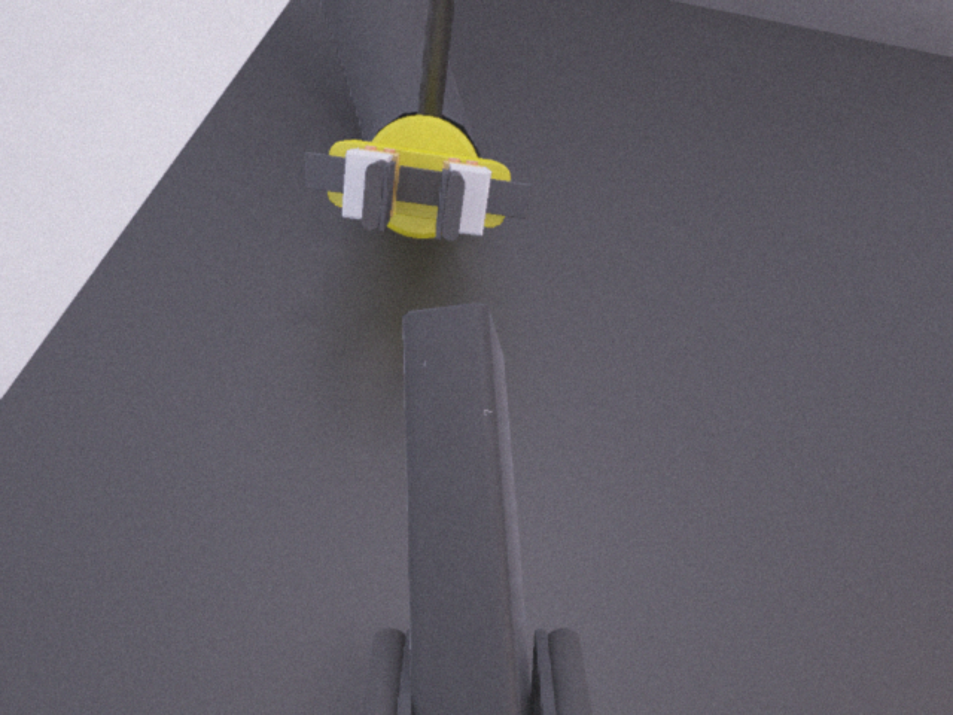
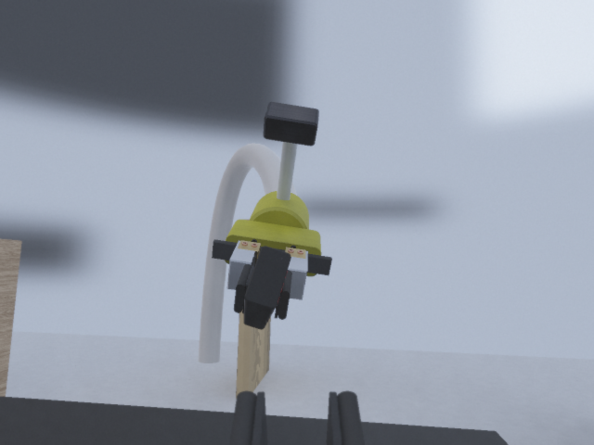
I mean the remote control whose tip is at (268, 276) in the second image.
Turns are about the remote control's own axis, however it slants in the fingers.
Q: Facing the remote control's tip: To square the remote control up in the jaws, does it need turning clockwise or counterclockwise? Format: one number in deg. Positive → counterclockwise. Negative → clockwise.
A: 8
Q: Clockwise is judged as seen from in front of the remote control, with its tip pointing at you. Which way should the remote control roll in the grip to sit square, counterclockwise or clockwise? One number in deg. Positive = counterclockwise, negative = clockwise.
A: 8
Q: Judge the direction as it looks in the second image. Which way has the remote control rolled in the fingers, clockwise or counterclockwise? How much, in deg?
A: 8 degrees clockwise
